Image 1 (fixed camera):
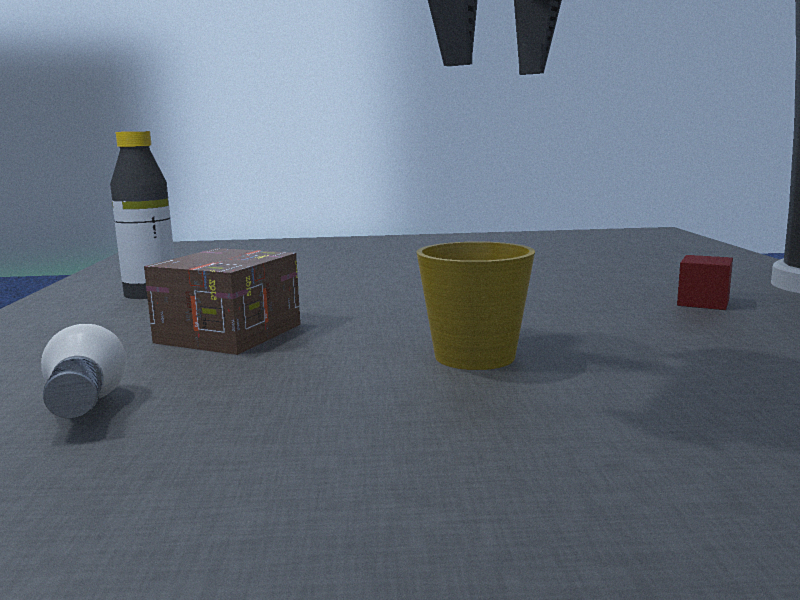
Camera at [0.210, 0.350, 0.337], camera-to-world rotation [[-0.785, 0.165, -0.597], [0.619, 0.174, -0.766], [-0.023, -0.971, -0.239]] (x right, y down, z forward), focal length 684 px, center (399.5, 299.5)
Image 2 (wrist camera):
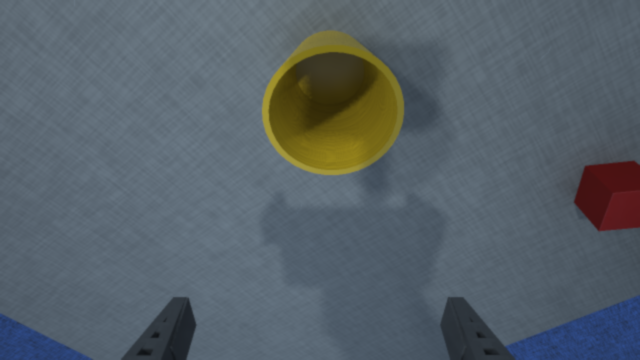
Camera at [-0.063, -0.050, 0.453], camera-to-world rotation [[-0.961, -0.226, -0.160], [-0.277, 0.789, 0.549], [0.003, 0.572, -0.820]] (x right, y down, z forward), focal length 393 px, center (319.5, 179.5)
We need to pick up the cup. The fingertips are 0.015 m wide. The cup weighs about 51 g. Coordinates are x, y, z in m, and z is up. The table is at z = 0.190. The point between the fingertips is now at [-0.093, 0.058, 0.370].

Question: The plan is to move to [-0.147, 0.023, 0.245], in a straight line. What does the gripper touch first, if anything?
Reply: Nothing

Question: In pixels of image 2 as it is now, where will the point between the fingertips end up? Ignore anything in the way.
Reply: [424, 105]

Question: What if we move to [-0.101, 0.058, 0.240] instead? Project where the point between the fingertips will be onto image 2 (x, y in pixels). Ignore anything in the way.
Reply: [331, 132]

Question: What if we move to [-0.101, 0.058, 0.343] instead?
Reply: [337, 255]

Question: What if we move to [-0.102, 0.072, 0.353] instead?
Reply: [328, 300]
